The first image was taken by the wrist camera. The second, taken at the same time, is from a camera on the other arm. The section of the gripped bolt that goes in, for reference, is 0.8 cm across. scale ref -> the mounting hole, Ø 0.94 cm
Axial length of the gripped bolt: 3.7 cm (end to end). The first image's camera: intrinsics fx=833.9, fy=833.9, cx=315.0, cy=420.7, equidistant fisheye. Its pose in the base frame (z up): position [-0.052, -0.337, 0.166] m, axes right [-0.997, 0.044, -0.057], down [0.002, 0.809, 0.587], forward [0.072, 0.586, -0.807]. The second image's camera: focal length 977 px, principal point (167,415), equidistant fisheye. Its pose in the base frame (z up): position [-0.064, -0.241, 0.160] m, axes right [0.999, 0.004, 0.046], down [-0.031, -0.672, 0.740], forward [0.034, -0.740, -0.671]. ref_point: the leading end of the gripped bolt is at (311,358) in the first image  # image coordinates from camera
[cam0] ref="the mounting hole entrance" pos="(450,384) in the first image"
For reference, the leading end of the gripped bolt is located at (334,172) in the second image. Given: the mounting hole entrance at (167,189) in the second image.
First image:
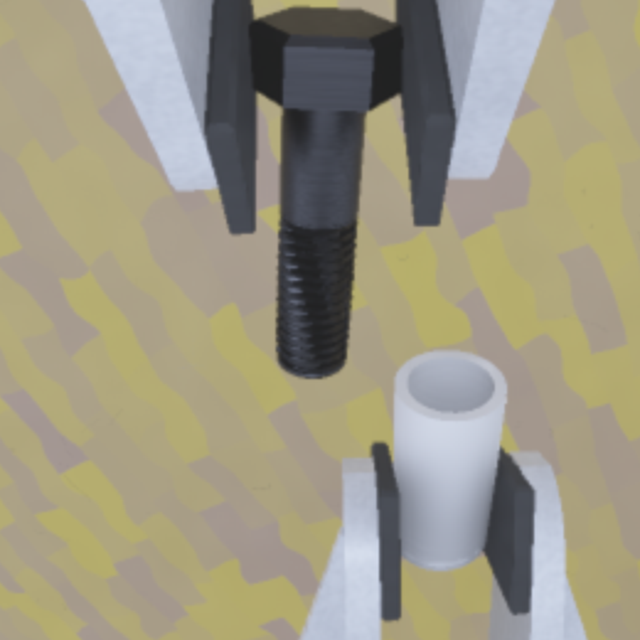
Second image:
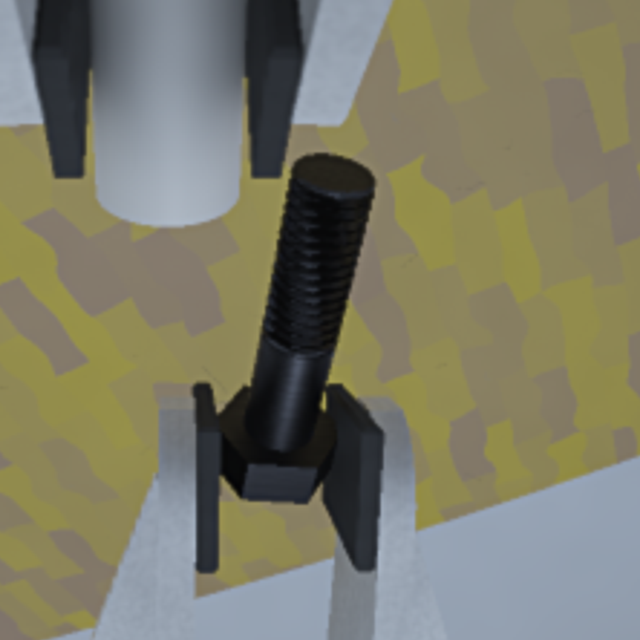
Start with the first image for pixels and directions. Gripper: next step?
Swing the gripped bolt's back end 5 deg to the left, pivoting on its tip. Move the gripped bolt 15 mm to the right and 4 mm nearer to the camera. Then guide it straight in.

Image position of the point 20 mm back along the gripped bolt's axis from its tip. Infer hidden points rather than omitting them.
(319,193)

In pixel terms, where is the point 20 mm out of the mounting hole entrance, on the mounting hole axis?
(460,215)

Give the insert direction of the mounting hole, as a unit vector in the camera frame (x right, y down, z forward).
[0.05, 0.75, 0.66]

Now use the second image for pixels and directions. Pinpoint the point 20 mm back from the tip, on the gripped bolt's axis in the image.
(296,346)

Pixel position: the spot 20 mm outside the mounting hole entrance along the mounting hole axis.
(167,373)

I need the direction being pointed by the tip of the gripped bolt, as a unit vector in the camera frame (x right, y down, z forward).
[0.09, -0.73, -0.67]

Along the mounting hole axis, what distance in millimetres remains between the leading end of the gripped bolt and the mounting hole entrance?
0 mm

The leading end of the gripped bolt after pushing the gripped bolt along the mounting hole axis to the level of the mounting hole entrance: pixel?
(335,167)

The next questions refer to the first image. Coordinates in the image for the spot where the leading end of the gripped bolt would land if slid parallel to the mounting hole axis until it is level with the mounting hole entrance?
(311,362)
